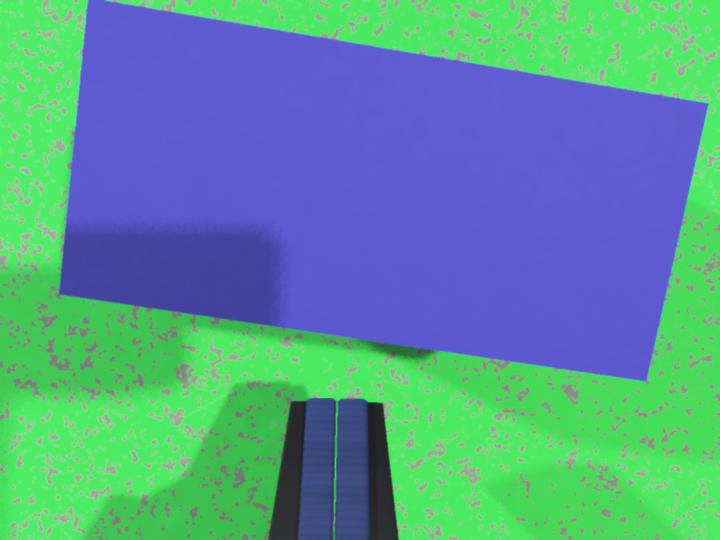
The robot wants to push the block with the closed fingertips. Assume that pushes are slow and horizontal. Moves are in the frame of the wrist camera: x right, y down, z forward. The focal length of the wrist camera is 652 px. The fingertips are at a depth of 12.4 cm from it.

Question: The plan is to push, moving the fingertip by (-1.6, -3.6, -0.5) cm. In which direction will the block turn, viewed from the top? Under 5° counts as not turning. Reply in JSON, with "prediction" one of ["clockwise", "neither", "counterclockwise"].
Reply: {"prediction": "clockwise"}
